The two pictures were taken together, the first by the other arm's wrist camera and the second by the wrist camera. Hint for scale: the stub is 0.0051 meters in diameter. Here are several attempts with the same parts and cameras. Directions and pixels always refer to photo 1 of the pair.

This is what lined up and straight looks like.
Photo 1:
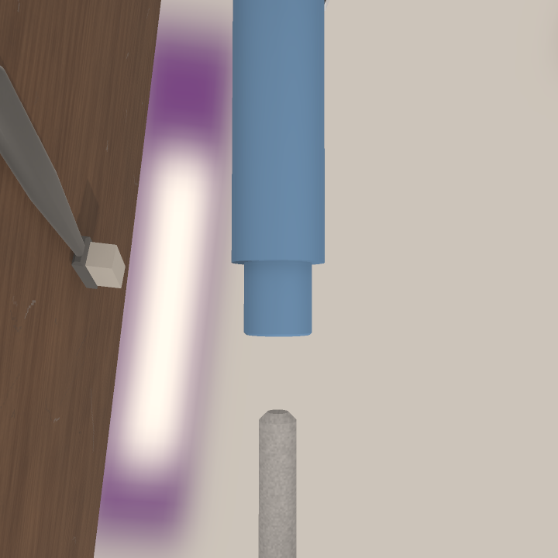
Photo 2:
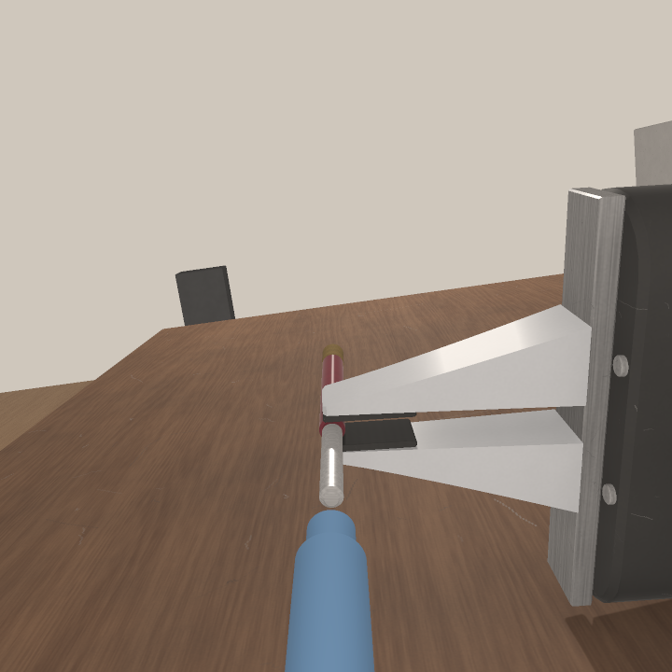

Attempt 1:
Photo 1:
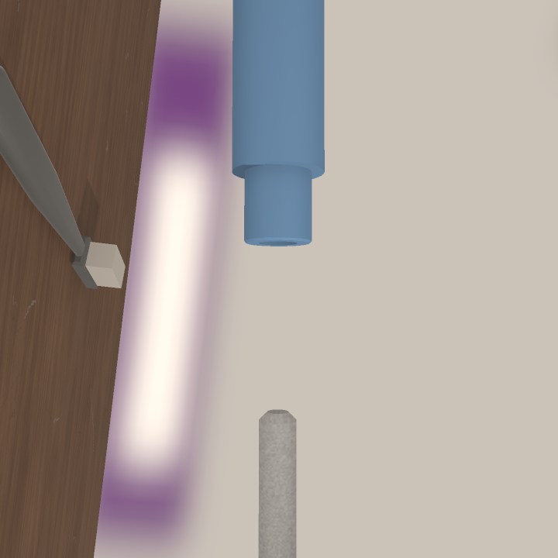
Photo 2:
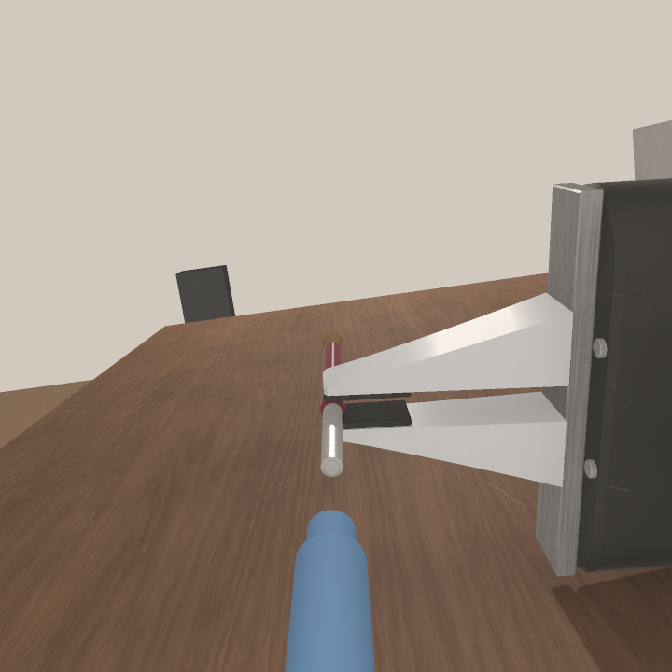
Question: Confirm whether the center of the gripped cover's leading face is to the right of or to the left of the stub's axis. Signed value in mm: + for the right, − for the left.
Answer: 0.0

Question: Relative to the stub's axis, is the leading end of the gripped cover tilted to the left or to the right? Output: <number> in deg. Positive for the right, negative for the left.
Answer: 0.0

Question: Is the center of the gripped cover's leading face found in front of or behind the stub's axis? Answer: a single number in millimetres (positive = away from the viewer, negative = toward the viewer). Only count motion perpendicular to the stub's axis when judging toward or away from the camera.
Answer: 0.0

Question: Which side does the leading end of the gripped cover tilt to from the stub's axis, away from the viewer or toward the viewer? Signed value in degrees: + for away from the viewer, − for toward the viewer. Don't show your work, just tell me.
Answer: 0.0
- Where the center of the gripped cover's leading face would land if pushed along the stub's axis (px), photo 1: (277, 411)
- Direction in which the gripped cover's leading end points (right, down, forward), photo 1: [0.00, 1.00, -0.03]

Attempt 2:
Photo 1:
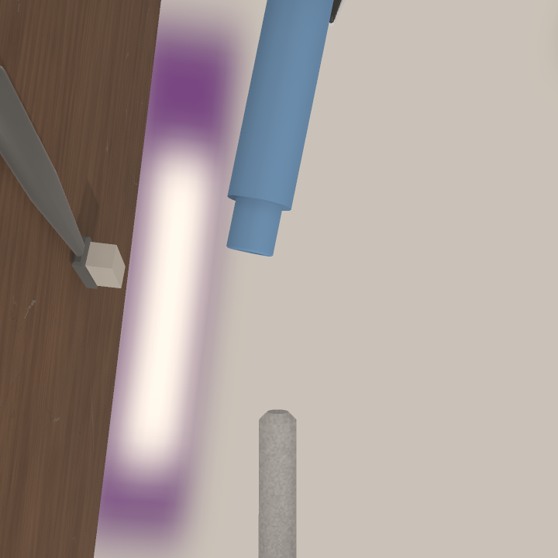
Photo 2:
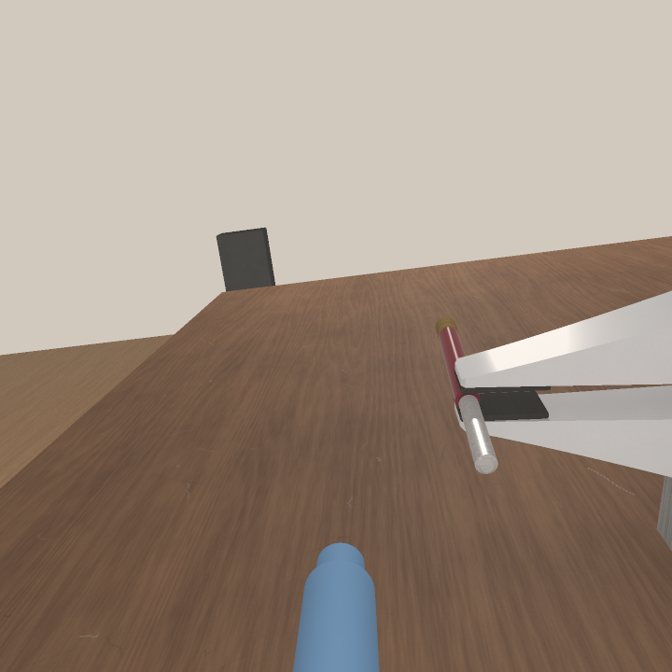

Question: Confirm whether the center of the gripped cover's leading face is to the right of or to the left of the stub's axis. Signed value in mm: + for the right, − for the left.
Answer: -4.6

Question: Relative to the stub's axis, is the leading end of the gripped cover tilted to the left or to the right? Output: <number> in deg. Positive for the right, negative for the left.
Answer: -11.3

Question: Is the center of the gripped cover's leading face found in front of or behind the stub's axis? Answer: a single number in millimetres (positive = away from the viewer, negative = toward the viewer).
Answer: 32.0

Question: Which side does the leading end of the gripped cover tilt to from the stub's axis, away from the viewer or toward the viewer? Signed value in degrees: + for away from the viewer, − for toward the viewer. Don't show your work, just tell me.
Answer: 2.3
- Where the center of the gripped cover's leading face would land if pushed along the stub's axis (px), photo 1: (248, 377)
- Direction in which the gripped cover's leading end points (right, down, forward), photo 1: [-0.20, 0.98, 0.00]
